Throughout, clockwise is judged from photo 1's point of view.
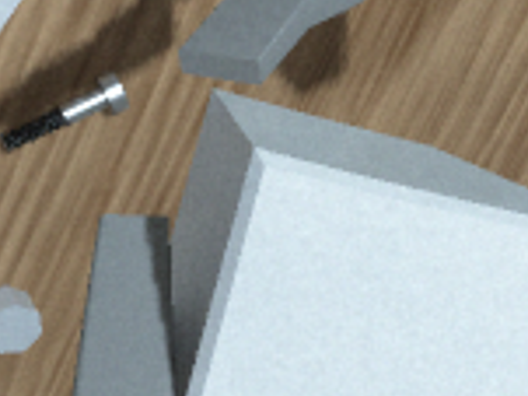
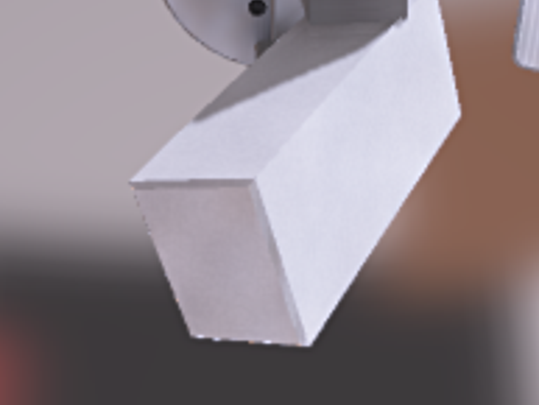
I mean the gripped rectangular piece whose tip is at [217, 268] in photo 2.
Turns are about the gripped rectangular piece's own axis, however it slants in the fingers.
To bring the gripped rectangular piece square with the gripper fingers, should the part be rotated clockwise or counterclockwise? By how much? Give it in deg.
Counterclockwise, 16°
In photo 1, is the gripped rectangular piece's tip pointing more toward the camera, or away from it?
Away
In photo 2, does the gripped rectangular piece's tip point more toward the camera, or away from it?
Toward
